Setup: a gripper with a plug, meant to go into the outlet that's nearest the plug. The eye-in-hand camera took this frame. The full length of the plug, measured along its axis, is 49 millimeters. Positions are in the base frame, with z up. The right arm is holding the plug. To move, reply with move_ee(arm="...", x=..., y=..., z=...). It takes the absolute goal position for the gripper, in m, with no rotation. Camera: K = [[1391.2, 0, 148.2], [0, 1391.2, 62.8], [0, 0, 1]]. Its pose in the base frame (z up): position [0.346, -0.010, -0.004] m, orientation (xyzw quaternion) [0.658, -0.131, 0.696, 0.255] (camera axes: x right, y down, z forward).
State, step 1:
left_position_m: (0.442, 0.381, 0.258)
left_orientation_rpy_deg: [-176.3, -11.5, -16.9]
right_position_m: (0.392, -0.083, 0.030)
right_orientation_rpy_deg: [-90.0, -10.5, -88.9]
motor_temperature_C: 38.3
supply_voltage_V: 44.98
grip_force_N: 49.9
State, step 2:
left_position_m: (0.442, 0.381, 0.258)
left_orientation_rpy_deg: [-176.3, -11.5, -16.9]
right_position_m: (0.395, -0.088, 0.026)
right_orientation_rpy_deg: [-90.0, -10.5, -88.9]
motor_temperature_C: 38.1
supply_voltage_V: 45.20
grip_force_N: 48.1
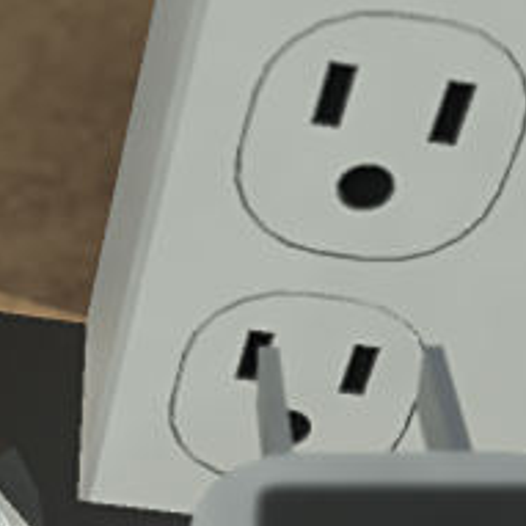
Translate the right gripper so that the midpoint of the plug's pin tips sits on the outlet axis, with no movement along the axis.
move_ee(arm="right", x=0.395, y=-0.088, z=0.035)

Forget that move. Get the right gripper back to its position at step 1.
move_ee(arm="right", x=0.392, y=-0.083, z=0.030)

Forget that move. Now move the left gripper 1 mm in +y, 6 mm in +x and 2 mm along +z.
move_ee(arm="left", x=0.448, y=0.382, z=0.260)
